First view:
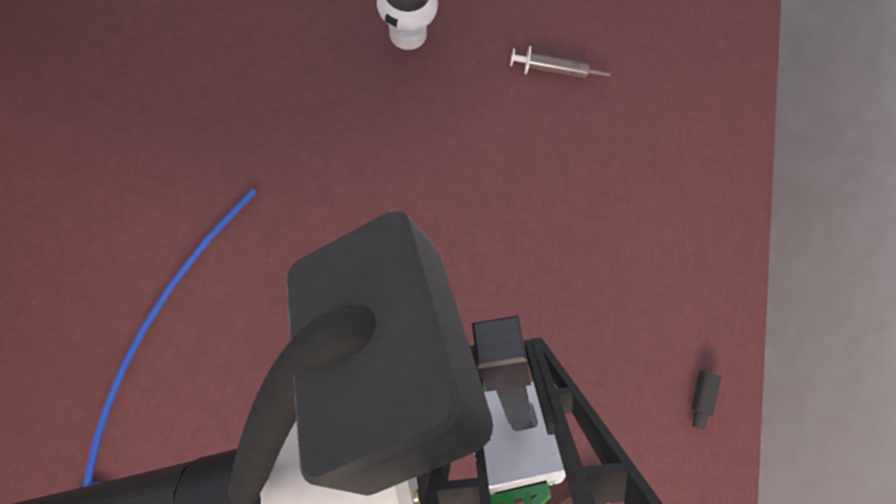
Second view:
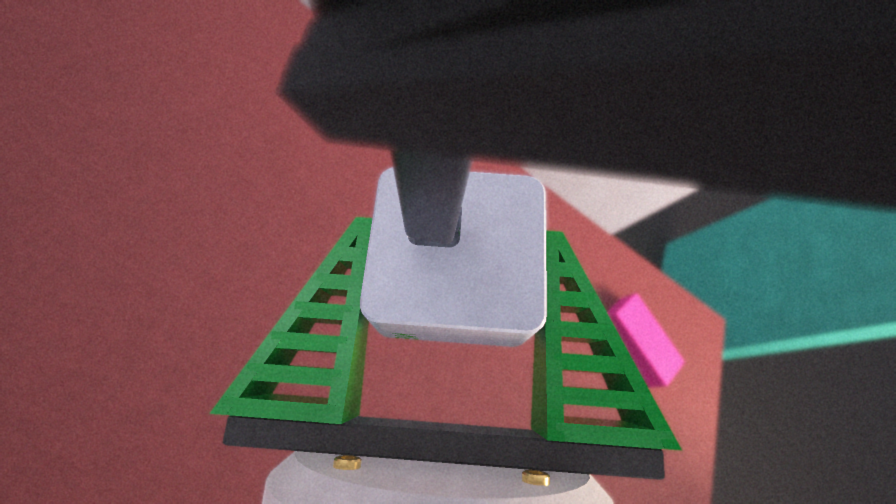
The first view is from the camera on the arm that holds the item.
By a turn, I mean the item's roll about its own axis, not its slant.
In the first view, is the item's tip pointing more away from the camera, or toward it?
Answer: Away

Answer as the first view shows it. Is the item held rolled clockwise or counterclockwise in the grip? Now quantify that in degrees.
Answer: 0 deg

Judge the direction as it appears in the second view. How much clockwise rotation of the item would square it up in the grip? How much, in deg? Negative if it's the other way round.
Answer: 0
